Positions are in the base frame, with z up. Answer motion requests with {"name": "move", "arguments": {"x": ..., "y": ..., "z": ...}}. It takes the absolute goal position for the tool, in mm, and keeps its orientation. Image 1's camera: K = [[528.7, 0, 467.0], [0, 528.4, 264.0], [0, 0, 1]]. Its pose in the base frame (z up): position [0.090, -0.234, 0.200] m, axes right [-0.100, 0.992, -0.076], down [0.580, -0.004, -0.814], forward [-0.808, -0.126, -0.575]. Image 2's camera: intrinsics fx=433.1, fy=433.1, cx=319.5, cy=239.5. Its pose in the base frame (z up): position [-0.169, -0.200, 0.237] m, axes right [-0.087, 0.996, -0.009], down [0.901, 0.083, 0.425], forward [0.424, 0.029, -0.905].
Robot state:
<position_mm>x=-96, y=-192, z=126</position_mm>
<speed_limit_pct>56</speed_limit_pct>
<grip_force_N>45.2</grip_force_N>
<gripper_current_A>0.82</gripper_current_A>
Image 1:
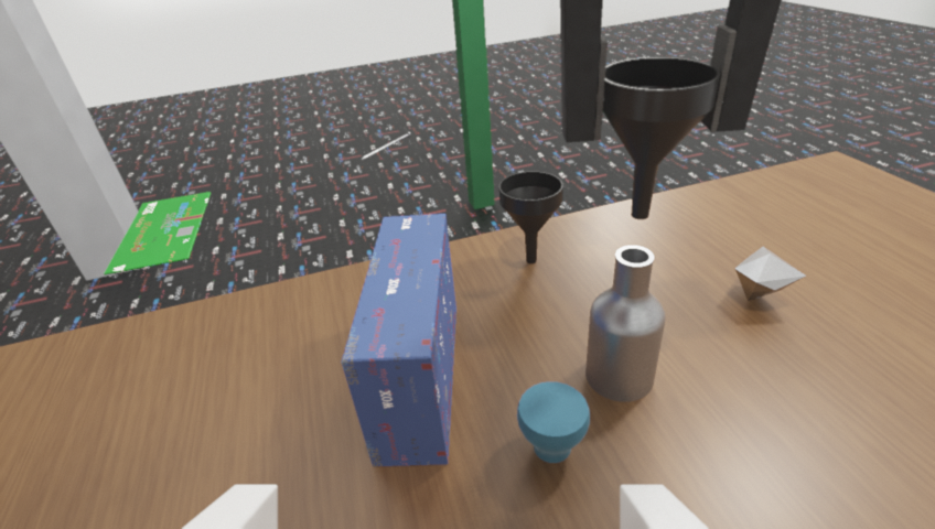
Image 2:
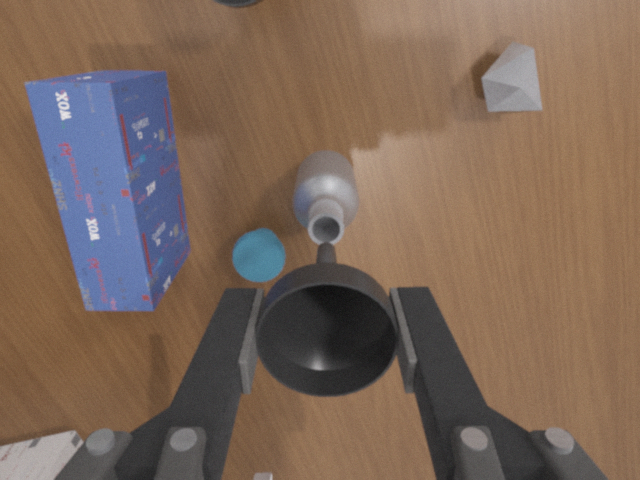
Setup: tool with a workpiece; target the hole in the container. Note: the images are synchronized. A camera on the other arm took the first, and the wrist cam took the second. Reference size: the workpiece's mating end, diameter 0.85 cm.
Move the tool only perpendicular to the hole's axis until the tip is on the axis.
{"name": "move", "arguments": {"x": -96, "y": -192, "z": 126}}
